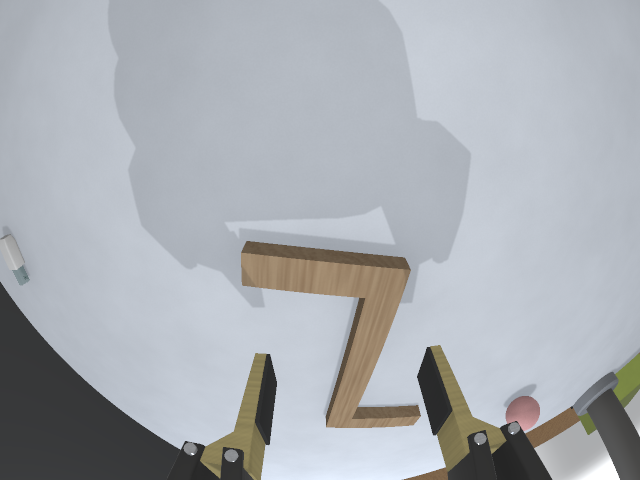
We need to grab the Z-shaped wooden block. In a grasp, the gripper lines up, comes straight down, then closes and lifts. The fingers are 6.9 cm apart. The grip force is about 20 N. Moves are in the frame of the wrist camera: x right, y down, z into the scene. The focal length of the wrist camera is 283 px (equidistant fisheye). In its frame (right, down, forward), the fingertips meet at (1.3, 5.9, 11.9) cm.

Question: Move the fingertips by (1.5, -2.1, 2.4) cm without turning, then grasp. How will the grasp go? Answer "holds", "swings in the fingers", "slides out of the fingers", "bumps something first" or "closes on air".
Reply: holds
